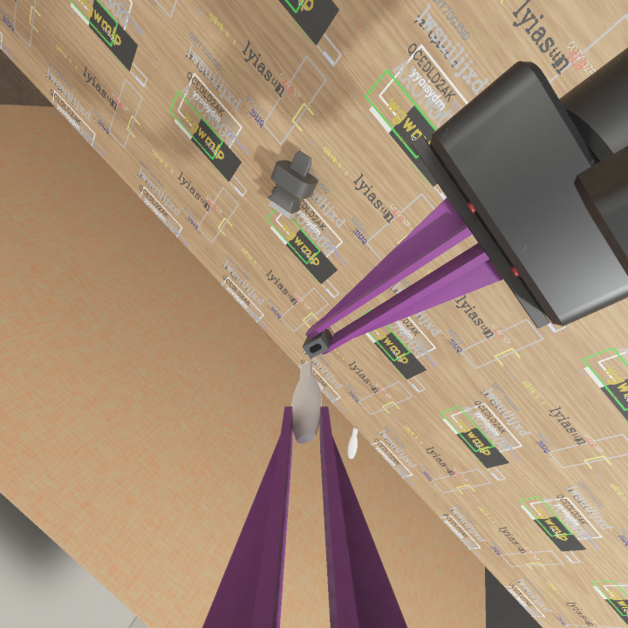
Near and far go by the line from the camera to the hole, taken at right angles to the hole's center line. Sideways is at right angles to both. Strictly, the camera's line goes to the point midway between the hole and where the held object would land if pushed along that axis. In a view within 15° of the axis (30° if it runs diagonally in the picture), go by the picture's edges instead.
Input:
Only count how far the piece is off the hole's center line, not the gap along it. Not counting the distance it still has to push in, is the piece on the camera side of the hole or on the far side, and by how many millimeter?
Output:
On the far side, 12.2 mm.

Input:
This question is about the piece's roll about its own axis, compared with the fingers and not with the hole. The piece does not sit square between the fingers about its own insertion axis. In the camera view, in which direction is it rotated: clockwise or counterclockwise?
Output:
Counterclockwise

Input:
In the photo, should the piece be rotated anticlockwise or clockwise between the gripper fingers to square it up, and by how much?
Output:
It should be rotated 23° clockwise between the fingers.

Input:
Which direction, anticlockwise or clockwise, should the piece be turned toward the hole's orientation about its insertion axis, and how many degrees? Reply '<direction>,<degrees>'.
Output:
anticlockwise,11

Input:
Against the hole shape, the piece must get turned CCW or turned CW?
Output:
CCW

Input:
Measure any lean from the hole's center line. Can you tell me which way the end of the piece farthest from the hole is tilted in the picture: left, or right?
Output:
Right

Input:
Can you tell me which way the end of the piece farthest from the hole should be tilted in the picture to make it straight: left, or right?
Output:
Left

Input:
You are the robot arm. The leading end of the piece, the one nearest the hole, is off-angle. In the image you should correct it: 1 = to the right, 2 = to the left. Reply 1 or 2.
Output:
1

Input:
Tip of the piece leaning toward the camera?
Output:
No

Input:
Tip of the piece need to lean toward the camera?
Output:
Yes

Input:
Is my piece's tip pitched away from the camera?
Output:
Yes.
